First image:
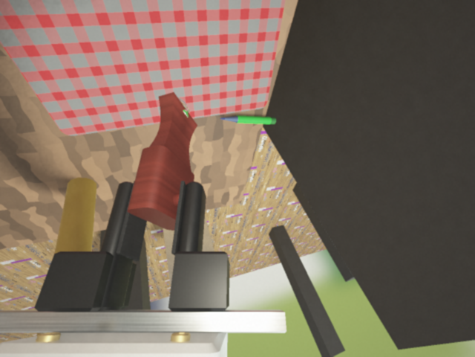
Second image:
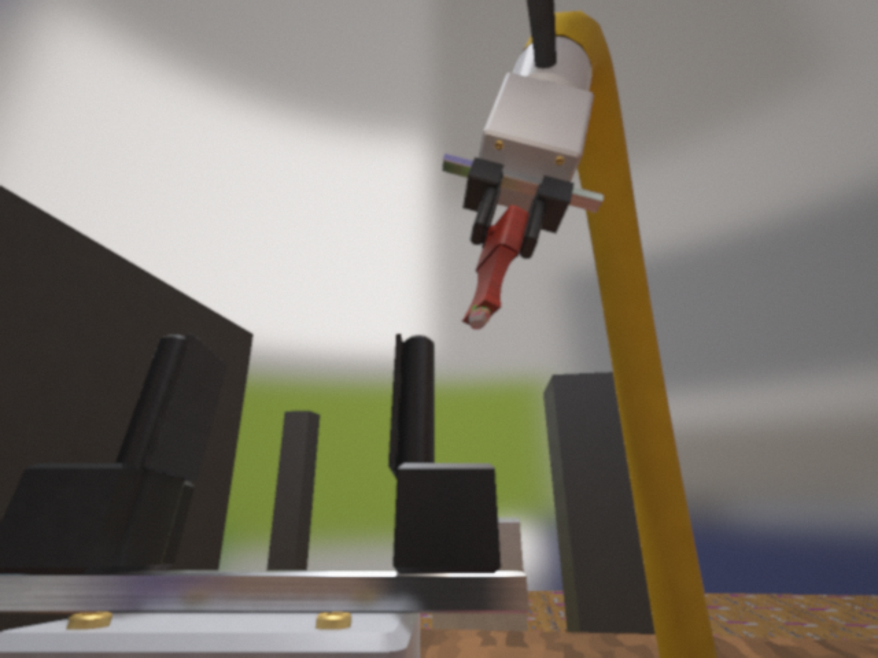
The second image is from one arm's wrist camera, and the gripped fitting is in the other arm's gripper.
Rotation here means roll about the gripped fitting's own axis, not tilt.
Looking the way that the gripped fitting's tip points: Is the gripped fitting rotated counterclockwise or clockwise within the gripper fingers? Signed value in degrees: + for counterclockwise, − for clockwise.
18

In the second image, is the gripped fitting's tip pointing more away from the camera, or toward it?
Toward
